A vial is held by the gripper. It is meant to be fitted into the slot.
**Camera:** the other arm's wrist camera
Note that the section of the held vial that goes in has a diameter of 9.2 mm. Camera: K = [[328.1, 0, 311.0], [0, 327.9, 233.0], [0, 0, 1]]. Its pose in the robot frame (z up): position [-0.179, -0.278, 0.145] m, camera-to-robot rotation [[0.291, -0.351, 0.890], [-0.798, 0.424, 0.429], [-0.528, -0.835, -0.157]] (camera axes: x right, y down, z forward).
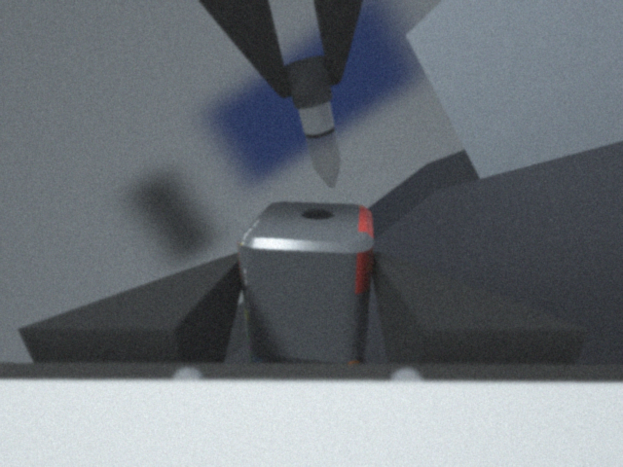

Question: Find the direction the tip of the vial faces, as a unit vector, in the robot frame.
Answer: [0.30, 0.40, -0.87]
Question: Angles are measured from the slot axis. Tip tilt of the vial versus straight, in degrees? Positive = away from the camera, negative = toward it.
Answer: +15°
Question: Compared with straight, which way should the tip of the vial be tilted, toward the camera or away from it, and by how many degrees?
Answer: Toward the camera, 15°
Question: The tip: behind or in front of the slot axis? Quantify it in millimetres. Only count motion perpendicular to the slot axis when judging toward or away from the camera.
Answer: behind, 3.3 mm
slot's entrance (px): (318, 213)
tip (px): (332, 186)
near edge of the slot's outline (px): (317, 219)
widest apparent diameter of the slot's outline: 33 px
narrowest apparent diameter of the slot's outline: 10 px
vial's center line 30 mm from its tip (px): (311, 95)
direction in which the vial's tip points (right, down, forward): [0.23, 0.79, 0.57]
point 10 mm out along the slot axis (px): (318, 184)
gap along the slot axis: 8.7 mm
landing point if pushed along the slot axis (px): (331, 211)
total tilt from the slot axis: 19°
